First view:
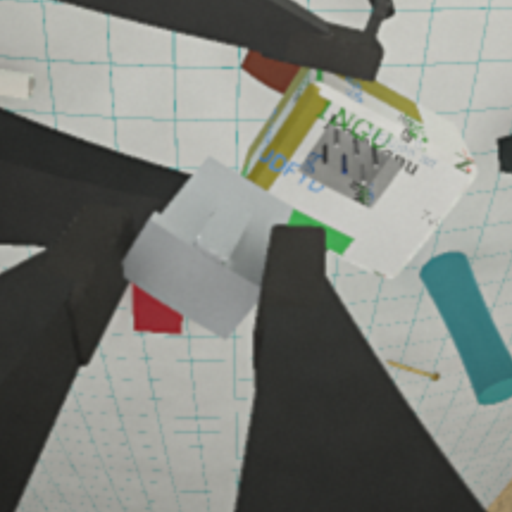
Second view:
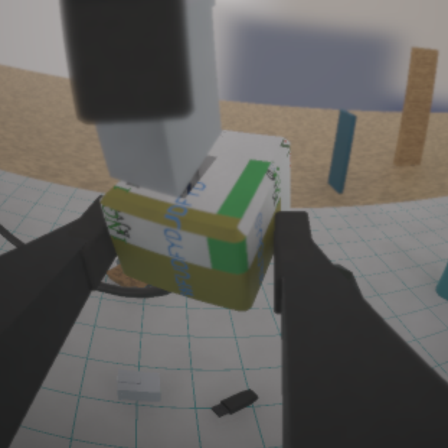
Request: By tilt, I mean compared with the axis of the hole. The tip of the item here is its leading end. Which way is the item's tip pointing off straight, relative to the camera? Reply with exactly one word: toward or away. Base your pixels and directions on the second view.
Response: away
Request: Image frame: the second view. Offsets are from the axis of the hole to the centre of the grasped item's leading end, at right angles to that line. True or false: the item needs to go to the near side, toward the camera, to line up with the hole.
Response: False
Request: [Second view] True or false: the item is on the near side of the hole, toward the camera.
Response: True
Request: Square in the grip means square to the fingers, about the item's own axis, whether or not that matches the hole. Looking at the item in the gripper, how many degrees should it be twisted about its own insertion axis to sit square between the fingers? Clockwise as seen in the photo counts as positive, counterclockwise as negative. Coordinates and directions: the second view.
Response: -29°
